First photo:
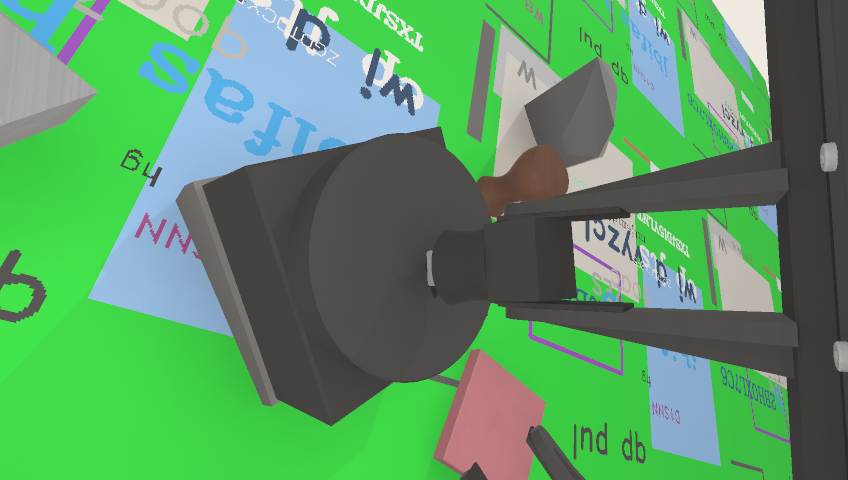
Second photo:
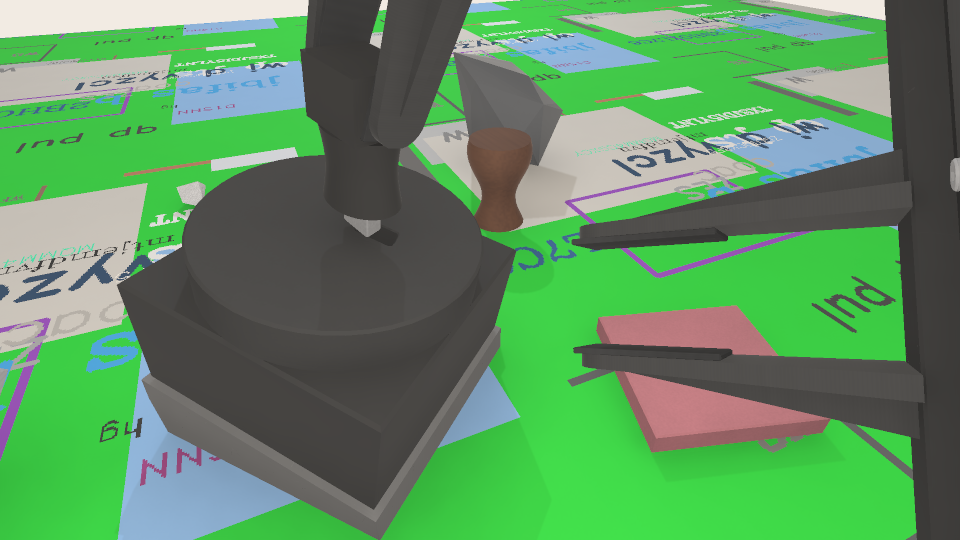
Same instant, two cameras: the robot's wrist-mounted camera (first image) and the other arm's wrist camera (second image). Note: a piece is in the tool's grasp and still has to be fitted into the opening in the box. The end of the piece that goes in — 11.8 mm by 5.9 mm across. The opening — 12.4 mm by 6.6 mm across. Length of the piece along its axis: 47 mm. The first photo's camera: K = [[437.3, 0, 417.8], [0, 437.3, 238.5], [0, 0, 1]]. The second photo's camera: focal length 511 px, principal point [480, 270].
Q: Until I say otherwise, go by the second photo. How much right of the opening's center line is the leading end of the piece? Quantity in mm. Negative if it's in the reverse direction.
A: -4.4

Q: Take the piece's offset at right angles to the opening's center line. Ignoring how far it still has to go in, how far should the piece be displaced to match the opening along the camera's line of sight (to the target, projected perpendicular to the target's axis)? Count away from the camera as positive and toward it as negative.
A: -0.8 mm

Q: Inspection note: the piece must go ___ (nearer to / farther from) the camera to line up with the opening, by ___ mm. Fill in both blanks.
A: Nearer to, 0.8 mm

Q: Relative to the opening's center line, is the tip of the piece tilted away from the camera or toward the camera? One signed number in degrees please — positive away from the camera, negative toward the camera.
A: -1

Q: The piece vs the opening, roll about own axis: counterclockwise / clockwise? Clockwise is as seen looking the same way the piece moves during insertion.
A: Clockwise

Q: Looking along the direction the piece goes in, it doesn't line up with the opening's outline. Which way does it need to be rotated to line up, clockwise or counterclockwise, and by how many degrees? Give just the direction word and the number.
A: counterclockwise 20

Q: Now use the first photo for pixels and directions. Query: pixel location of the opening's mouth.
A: [436, 278]

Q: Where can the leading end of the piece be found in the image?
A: [433, 268]

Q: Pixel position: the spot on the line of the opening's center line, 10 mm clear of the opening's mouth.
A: [457, 278]

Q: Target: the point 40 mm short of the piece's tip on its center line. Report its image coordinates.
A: [533, 260]

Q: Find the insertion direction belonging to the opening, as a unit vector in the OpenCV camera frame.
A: [-0.67, 0.05, 0.74]

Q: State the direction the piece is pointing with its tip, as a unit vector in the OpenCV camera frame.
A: [-0.65, 0.10, 0.75]

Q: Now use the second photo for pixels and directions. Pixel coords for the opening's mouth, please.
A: [378, 232]

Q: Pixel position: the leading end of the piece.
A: [363, 224]

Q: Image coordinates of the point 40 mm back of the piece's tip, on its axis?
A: [359, 87]

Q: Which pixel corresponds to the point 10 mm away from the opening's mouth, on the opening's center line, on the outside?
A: [380, 203]

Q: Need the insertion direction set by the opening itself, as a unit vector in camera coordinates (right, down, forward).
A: [-0.18, 0.75, 0.64]

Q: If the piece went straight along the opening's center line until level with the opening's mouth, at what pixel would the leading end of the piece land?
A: [363, 229]

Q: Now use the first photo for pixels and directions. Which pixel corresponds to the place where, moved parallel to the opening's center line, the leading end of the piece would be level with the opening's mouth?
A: [429, 268]
